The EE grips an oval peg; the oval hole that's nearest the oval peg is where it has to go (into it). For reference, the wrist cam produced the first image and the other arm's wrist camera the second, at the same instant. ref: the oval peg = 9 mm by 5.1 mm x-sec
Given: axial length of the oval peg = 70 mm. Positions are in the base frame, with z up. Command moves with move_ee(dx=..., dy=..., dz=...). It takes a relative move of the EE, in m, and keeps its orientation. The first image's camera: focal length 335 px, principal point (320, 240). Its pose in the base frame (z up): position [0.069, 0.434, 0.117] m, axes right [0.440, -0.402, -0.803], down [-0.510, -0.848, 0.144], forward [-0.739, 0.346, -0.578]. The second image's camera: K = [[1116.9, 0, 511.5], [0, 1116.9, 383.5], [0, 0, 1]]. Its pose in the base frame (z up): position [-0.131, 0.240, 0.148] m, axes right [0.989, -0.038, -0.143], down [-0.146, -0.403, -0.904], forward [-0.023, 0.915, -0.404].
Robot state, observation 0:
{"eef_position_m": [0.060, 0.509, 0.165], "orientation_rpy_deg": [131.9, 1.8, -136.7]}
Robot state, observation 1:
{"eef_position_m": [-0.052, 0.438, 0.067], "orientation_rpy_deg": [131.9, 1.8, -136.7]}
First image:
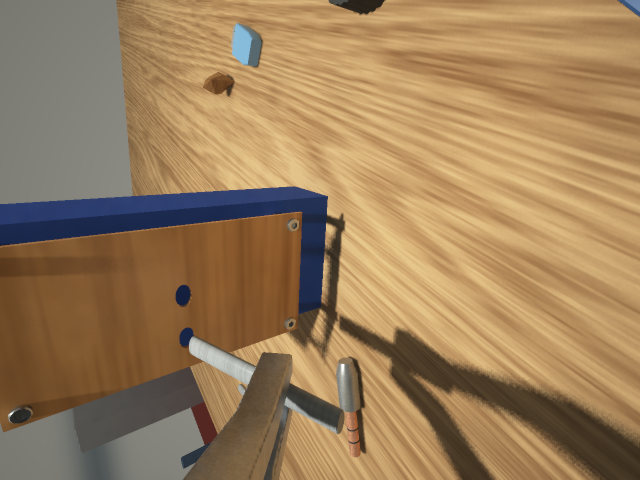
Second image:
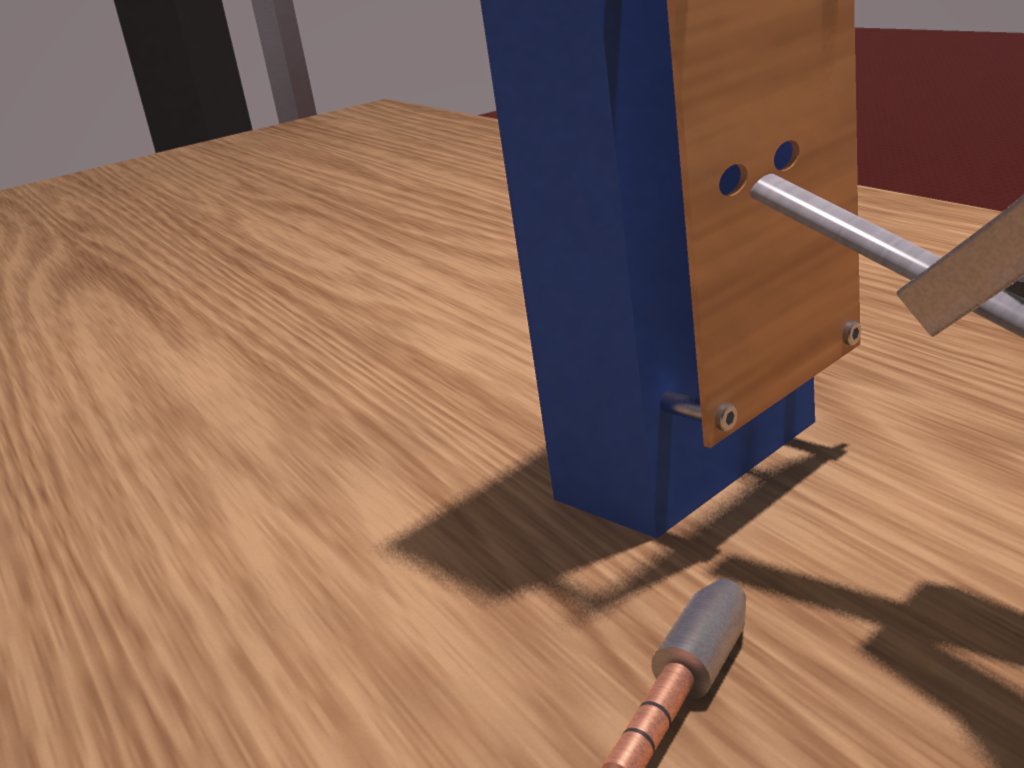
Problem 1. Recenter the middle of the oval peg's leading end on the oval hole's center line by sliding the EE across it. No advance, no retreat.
move_ee(dx=0.000, dy=0.000, dz=0.001)
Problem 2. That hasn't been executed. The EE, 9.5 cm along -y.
move_ee(dx=0.000, dy=-0.095, dz=0.000)
